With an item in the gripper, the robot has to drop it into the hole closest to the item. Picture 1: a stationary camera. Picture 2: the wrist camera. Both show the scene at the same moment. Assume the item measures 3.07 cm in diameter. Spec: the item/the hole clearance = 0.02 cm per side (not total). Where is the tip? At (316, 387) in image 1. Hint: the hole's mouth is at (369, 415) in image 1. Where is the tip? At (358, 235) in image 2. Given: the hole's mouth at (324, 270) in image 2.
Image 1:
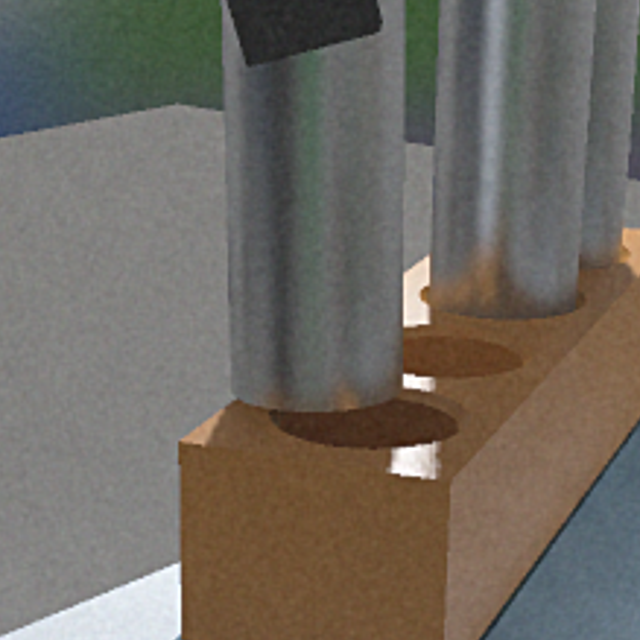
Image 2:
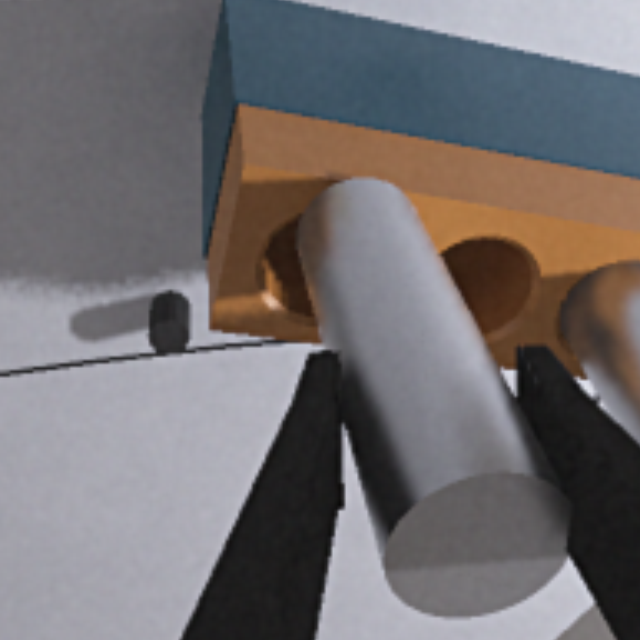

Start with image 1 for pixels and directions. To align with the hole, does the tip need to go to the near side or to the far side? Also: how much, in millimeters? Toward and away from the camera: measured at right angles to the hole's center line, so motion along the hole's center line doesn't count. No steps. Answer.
9.2 mm to the near side

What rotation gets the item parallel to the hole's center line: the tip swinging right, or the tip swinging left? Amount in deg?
1° left

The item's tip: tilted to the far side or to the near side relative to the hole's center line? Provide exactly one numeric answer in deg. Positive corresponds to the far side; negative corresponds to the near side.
-2

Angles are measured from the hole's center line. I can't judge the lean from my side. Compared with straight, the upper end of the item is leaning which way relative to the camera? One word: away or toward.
away
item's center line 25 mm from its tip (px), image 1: (315, 249)
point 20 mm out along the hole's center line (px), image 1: (372, 303)
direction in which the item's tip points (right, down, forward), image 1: [0.03, 0.94, 0.33]
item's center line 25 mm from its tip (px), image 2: (378, 287)
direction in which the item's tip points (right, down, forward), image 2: [-0.16, -0.52, 0.84]
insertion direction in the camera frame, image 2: [-0.12, -0.54, 0.83]
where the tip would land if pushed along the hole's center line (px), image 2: (357, 232)
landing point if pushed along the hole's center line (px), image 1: (316, 397)

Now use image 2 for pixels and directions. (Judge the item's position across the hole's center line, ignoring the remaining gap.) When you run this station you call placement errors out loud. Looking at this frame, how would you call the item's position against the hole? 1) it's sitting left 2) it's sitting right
2

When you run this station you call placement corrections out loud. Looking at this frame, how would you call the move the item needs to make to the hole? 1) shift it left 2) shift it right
1
